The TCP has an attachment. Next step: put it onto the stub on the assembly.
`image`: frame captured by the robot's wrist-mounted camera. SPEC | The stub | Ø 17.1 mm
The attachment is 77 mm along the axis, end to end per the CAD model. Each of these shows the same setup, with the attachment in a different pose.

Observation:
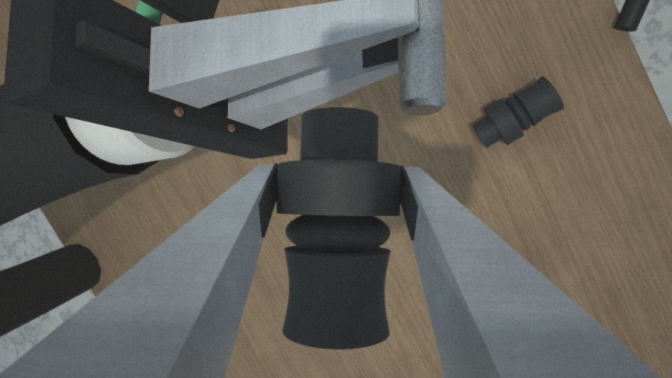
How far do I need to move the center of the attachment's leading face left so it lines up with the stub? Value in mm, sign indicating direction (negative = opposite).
-30.1
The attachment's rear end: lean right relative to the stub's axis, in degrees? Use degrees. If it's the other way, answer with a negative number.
-1
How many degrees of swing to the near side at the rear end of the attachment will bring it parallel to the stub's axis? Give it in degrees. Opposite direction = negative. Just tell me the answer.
+3
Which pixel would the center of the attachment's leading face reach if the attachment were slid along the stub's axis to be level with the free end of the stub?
(339, 110)
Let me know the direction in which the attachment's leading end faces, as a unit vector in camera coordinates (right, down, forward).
[0.02, -1.00, 0.05]

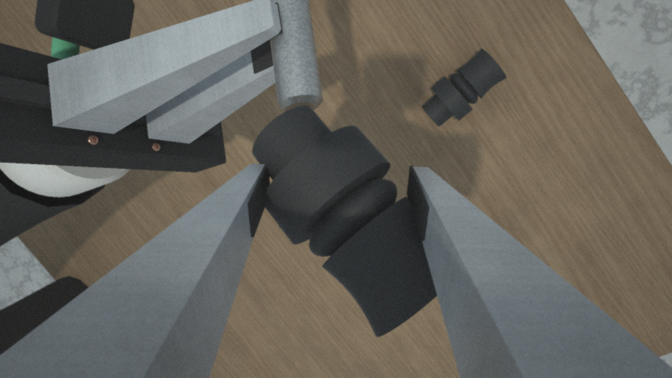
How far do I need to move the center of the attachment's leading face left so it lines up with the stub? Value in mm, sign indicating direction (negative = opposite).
-8.1
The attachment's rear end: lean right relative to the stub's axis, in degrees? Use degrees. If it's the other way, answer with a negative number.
+30
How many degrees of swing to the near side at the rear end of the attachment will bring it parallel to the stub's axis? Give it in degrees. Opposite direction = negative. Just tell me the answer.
-12
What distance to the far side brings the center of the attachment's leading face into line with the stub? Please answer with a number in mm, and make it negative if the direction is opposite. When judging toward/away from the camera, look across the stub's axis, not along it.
0.0
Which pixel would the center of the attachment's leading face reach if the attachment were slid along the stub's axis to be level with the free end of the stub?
(280, 110)
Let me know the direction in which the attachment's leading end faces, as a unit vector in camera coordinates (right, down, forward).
[-0.62, -0.75, 0.21]

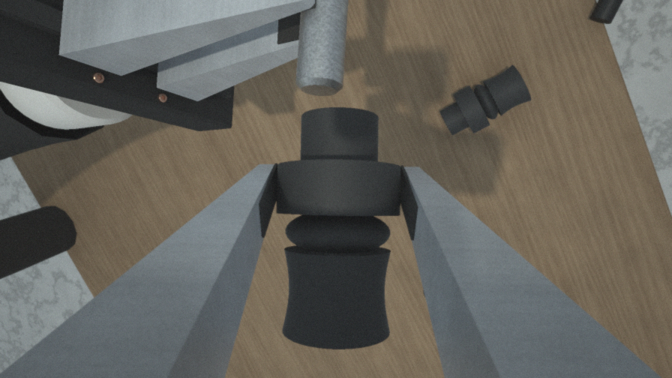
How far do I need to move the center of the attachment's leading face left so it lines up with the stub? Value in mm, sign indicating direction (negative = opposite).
+8.2
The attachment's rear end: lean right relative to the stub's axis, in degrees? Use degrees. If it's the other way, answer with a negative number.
+3
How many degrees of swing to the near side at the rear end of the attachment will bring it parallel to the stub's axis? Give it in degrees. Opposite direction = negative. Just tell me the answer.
0
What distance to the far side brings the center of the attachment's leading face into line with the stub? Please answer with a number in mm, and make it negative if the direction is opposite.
-2.3
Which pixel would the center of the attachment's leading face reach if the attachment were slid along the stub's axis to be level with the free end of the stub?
(341, 94)
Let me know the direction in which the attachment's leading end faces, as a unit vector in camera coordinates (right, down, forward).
[0.02, -1.00, 0.05]

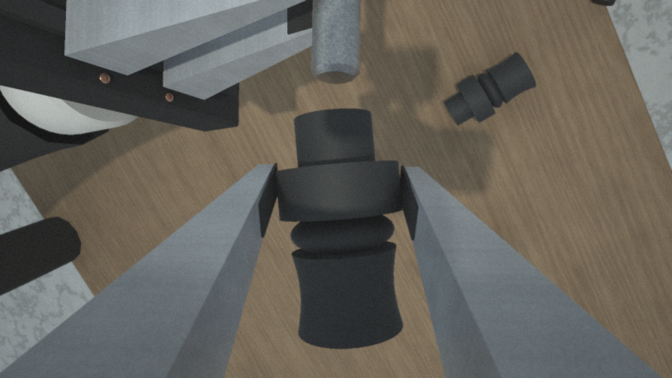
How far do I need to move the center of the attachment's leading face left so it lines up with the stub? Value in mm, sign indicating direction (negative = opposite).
-0.8
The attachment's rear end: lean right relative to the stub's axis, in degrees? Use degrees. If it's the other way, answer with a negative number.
+6
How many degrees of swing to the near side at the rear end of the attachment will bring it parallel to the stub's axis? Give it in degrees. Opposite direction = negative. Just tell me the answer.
+3
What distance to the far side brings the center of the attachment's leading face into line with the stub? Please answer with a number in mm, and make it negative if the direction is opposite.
-5.2
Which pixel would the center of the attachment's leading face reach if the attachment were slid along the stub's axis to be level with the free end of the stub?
(333, 82)
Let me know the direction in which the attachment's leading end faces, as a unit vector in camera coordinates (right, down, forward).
[-0.09, -1.00, -0.01]

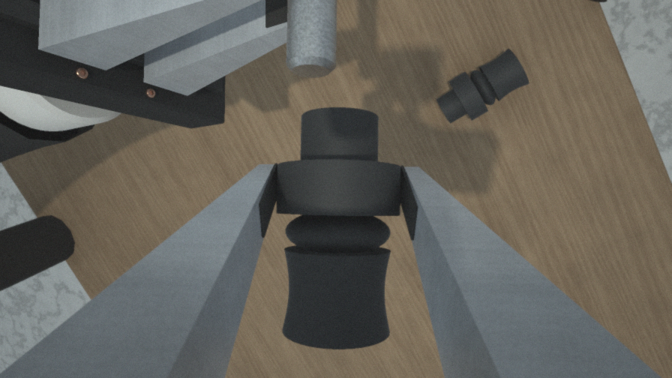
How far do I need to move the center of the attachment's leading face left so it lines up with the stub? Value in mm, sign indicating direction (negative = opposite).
+10.6
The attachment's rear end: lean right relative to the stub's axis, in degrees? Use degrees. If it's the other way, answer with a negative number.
0
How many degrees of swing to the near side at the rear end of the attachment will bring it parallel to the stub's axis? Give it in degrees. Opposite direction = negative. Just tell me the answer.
0
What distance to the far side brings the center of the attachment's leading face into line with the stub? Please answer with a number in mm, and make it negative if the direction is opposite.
-9.1
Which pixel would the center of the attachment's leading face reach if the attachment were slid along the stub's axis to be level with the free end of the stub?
(340, 80)
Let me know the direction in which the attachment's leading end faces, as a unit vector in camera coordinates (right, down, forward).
[0.02, -1.00, 0.05]

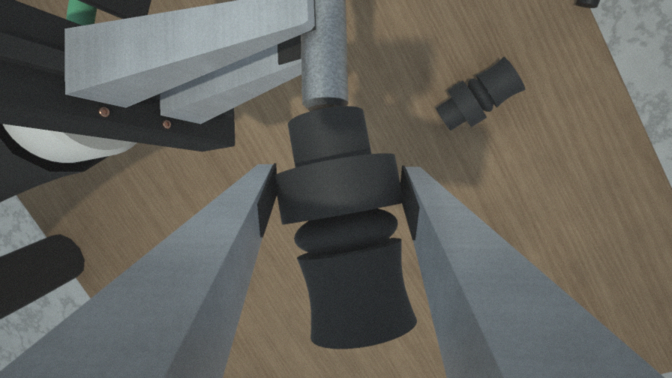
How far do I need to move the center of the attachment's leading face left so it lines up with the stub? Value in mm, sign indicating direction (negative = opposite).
-0.1
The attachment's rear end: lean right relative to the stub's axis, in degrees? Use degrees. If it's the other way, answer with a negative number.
+9
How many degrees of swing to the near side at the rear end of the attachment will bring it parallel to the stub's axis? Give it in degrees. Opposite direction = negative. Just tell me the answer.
0
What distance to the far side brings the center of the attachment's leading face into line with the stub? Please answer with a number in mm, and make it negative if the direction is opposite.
+0.6
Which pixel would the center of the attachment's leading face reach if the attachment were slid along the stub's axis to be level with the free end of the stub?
(325, 108)
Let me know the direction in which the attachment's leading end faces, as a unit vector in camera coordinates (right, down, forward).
[-0.18, -0.98, 0.05]
